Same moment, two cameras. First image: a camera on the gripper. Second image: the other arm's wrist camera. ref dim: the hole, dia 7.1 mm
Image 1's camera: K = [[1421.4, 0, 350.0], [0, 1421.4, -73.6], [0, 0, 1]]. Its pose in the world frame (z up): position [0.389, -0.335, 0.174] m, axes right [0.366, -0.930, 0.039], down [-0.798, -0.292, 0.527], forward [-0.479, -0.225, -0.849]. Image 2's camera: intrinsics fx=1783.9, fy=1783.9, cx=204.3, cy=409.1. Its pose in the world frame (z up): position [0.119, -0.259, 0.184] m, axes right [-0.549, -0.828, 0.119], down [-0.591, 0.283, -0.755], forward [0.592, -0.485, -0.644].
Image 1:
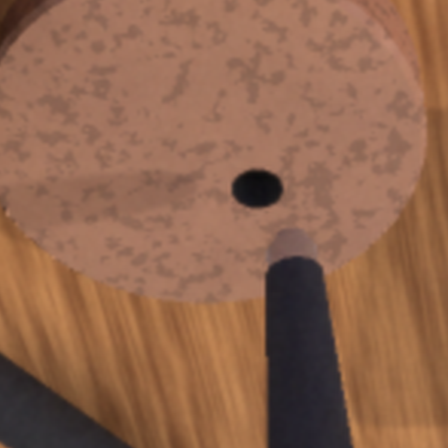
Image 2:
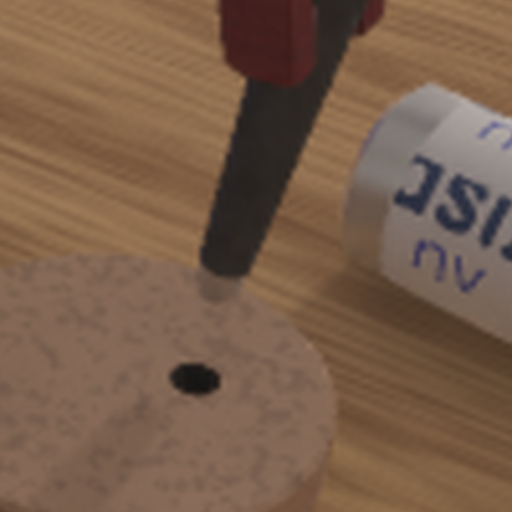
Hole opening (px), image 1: [257, 189]
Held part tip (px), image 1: [290, 236]
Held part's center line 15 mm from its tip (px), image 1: [299, 337]
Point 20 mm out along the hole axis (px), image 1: [254, 300]
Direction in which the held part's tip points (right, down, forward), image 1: [-0.10, -0.63, 0.77]
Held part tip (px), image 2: [213, 295]
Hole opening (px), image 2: [195, 379]
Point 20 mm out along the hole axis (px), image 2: [213, 260]
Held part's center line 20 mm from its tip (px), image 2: [255, 175]
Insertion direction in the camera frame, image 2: [-0.12, 0.76, 0.64]
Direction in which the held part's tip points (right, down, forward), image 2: [-0.26, 0.72, 0.64]
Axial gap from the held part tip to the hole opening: 10.9 mm
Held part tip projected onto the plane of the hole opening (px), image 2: [203, 358]
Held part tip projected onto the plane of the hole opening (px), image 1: [290, 178]
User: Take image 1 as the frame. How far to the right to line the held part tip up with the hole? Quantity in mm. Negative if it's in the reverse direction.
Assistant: -4.4
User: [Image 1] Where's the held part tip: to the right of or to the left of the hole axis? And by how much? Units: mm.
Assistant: Right, 4.4 mm
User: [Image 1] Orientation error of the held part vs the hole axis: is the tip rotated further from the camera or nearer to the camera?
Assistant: Nearer
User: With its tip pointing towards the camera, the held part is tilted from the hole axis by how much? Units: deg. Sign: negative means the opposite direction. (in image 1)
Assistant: +8
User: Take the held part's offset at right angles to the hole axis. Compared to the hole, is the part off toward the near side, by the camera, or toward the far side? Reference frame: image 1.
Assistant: Toward the near side, 1.9 mm.
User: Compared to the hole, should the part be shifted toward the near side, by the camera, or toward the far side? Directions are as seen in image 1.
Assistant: Toward the far side, 1.9 mm.
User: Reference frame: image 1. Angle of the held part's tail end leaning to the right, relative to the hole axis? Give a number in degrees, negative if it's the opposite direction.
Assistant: +4
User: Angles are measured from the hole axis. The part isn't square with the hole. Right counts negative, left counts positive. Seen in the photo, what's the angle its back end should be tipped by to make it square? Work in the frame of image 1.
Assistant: 4°
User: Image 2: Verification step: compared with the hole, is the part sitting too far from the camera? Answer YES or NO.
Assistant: YES
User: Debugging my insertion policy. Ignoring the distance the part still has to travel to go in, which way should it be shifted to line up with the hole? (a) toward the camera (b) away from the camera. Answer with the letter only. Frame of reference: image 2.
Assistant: a
